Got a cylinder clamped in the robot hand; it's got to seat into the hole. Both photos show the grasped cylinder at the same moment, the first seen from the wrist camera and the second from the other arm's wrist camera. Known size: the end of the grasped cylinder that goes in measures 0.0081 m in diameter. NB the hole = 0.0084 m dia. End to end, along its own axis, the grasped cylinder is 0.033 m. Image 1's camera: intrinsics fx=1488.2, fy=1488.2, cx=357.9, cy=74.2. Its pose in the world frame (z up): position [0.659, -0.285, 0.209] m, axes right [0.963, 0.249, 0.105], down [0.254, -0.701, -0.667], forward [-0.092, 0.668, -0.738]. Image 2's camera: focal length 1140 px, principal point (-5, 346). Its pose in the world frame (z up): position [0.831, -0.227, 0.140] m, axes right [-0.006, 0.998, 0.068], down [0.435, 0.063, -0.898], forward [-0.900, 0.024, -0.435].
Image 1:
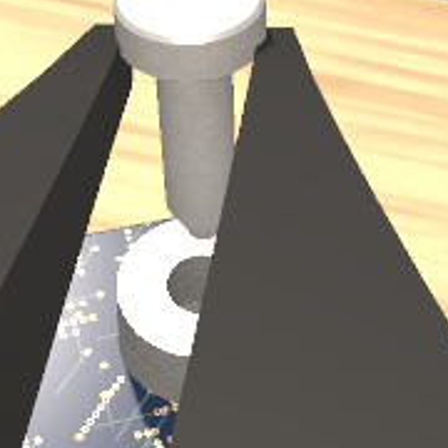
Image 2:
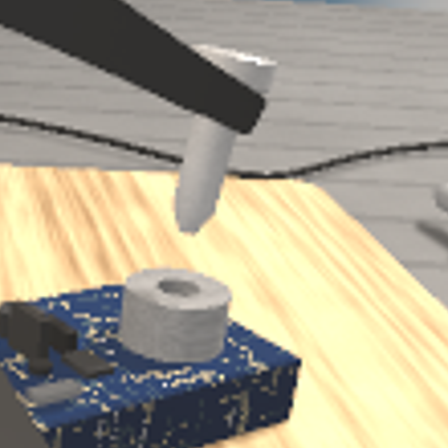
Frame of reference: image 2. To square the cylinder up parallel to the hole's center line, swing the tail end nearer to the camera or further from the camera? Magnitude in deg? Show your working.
If it were straight, the cylinder would be seen about 71° from end-on
It's seen about 79° from end-on
Its tail end leans 79 - 71 = 8° further from the camera, so its lower end points nearer to the camera
So: 8 degrees nearer
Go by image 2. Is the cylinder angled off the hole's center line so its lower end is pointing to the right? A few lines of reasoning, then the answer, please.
Lower end at (186, 232)
30 mm back along its center line: (230, 71)
If it were straight, that would be at (210, 71)
The difference has a component of 19.5 px to the right
At about 5.74 px/mm, that's 19.5 / 5.74 = 3.4 mm
Its tail end leans asin(3.4 / 30) = 7° that way, so its lower end points to the left
So: no
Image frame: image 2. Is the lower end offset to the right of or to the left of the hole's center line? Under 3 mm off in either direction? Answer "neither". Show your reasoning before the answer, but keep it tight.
Lower end at (186, 232), hole at (178, 287)
Gap along the axis ≈ 11.1 mm
Pushed straight in, it lands at (178, 287)
Its miss has a component of 0.0 px to the right
Scale that way ≈ 5.31 px/mm
Offset = 0.0 / 5.31 = 0.0 mm
So: neither
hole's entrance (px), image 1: (201, 284)
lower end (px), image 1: (204, 229)
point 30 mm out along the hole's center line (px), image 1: (209, 124)
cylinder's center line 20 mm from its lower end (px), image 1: (195, 95)
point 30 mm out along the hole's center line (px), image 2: (201, 133)
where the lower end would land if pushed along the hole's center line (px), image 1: (201, 284)
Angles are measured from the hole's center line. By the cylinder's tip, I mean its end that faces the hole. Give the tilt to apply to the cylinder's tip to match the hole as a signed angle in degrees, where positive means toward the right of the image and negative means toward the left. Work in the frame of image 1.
-5°
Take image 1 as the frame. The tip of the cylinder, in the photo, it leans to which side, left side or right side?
right
